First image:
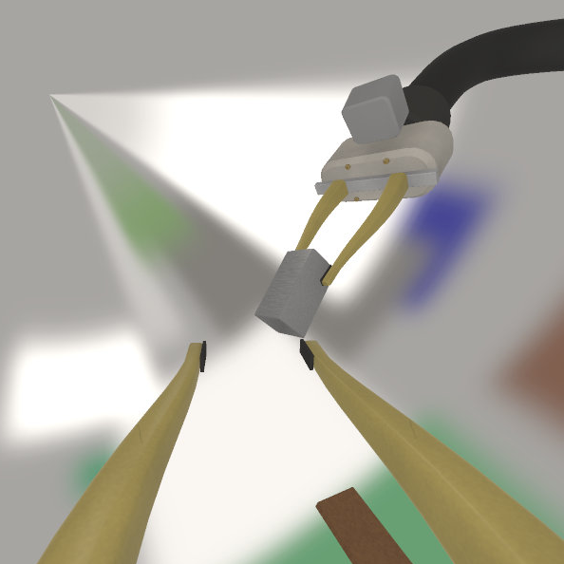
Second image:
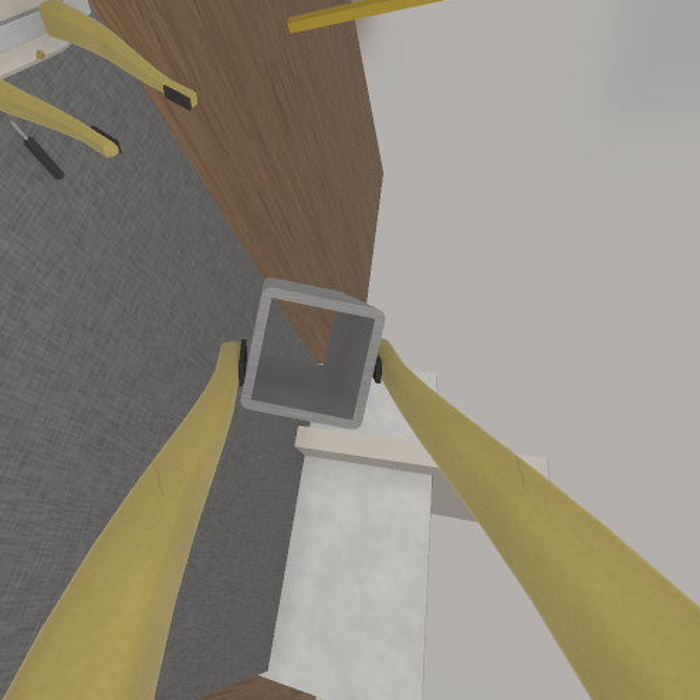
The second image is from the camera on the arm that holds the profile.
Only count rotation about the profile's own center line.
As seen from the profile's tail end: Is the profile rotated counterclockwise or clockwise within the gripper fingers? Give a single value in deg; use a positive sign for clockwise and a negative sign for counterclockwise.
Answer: 13

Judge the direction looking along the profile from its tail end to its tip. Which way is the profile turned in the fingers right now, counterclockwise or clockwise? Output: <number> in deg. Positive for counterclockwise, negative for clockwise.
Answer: -13
